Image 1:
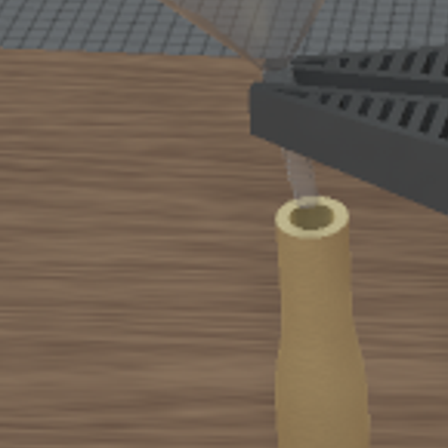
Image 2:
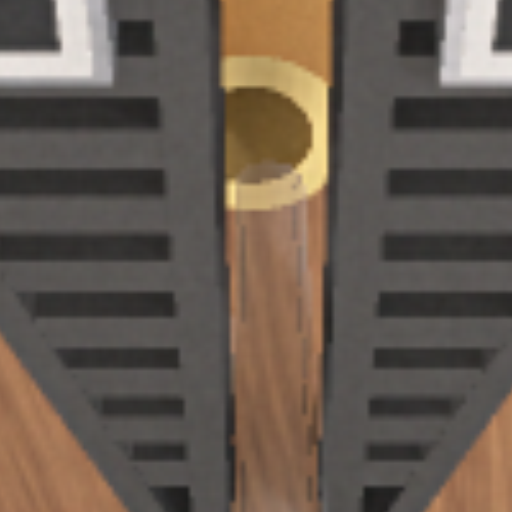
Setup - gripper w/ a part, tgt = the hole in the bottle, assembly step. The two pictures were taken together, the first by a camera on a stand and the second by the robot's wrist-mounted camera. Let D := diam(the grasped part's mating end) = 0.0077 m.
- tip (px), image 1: (307, 201)
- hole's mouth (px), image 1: (312, 216)
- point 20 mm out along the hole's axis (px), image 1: (308, 152)
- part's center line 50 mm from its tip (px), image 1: (267, 33)
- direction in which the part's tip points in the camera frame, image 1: [0.11, 0.84, 0.53]
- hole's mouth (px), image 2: (250, 136)
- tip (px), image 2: (269, 183)
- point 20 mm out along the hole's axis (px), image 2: (249, 290)
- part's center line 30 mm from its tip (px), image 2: (276, 469)
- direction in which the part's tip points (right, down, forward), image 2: [-0.02, -0.87, 0.48]
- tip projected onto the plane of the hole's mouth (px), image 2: (269, 139)
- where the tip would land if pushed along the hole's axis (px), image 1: (308, 220)
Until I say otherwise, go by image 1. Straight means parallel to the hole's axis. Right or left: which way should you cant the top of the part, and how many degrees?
Right, 8.6 degrees
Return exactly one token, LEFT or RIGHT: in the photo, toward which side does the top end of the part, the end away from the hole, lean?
LEFT
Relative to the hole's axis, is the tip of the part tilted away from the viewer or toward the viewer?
toward
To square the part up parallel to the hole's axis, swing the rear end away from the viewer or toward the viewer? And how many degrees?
toward, 1.7 degrees
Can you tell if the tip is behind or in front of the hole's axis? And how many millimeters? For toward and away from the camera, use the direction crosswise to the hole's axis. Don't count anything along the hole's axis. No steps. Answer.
in front, 1.6 mm
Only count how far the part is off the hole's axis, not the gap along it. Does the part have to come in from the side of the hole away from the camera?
No
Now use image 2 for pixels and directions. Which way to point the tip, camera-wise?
Away from the camera.
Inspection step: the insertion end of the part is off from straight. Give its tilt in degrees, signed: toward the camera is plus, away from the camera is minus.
8.7°
